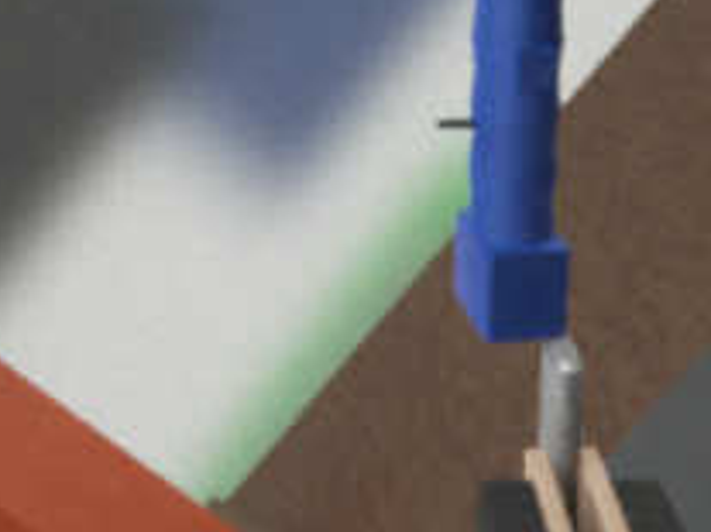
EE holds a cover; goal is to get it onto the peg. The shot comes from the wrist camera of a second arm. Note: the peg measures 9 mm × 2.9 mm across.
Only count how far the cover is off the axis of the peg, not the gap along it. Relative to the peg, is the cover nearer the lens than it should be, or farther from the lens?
Farther
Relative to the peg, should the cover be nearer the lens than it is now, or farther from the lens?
Nearer
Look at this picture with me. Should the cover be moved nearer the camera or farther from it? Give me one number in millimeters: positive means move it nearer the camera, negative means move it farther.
+7 mm
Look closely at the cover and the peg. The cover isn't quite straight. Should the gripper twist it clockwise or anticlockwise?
clockwise
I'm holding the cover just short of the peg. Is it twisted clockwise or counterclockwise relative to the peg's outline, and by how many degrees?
Counterclockwise, 8.1 degrees.
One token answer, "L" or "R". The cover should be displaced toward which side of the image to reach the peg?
R
